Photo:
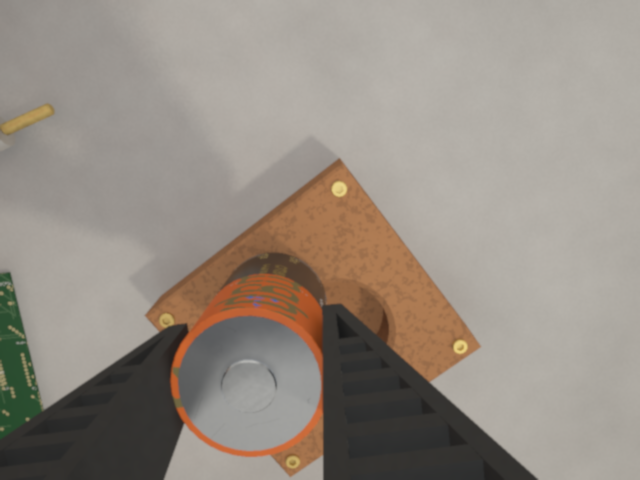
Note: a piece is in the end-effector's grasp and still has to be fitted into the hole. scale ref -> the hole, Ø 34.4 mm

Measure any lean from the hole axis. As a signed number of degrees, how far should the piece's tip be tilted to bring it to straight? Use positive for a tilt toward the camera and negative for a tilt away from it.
+4°
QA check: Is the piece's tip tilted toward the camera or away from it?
The tip is tilted 4° away from the camera.
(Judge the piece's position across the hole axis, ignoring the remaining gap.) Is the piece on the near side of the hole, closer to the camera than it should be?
Yes
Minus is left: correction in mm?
20.7 mm
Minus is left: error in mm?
-20.7 mm
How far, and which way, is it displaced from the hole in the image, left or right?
20.7 mm left
